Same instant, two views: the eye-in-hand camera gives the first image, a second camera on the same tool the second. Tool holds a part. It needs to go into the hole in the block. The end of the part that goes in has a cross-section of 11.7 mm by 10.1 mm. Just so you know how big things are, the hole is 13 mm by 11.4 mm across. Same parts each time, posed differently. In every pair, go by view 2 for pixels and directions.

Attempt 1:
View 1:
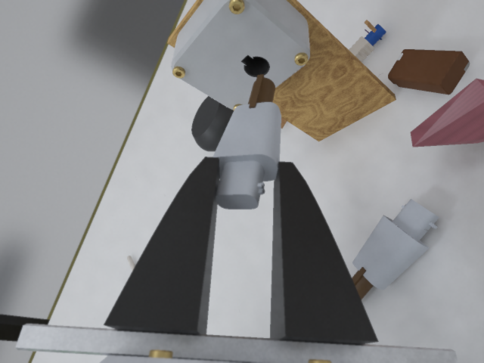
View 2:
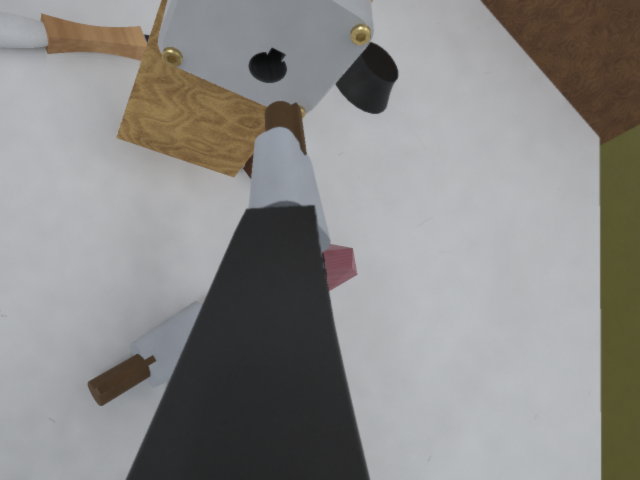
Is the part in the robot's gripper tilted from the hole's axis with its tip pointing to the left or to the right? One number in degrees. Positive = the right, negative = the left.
-5
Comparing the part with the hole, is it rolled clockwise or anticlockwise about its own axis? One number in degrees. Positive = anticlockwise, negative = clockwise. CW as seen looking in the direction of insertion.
-32
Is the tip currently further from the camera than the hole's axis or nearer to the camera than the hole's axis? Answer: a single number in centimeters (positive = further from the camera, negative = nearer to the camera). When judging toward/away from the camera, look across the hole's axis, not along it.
0.26
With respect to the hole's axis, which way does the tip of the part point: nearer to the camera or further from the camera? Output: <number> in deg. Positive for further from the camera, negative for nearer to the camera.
10
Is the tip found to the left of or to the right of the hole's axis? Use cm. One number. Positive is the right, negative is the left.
0.49
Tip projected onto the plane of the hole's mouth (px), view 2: (282, 75)
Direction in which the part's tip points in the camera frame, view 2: [-0.11, -0.80, 0.59]

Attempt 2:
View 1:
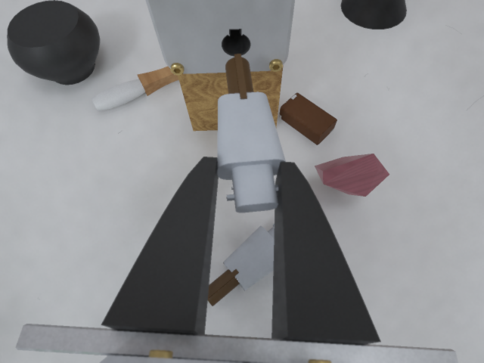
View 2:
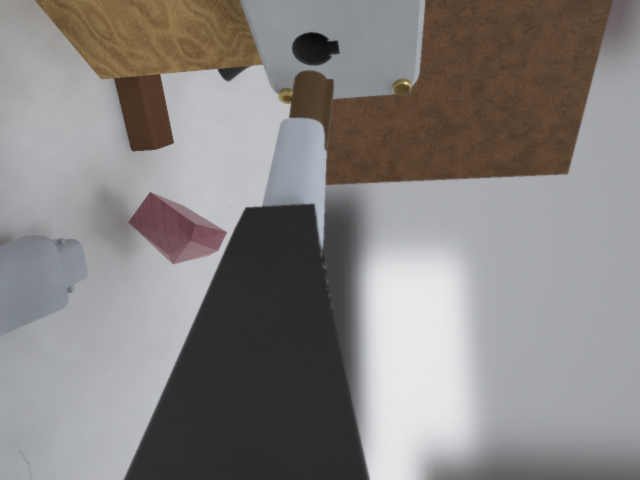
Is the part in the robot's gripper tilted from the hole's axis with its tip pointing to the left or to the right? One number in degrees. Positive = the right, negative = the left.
3
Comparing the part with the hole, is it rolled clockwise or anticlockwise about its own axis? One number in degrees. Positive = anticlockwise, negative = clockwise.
-4
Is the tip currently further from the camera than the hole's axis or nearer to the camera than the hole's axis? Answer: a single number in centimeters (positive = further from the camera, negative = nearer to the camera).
0.03
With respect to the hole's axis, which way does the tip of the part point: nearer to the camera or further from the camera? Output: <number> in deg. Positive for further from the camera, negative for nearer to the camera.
-6
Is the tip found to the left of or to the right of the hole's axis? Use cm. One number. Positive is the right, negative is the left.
0.01
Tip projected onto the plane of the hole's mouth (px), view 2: (313, 50)
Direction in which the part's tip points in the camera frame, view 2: [0.10, -0.95, 0.29]
